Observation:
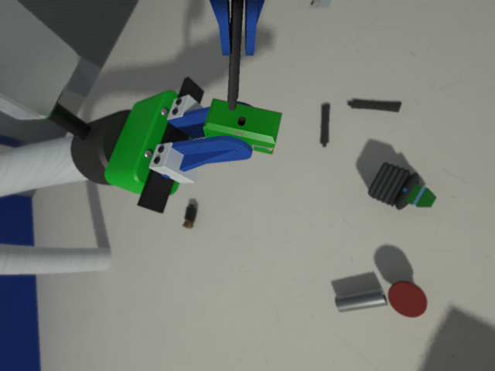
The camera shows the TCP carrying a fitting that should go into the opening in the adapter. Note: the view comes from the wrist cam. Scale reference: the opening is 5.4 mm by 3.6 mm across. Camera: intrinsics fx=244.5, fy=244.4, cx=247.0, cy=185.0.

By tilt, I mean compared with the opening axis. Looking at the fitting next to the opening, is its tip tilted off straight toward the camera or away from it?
Its tip is tilted off toward the camera.

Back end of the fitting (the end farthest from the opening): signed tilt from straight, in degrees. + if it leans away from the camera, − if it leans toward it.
27.4°

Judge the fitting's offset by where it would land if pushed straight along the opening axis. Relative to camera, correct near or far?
Near

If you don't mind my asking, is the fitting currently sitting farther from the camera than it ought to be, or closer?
farther

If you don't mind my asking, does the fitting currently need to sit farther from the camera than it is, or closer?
closer

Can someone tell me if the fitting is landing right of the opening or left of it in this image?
It's landing left of it.

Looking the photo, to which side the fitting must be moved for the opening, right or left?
Right

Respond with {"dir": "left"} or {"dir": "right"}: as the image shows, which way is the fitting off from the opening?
{"dir": "left"}

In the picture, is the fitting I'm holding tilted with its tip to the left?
Yes
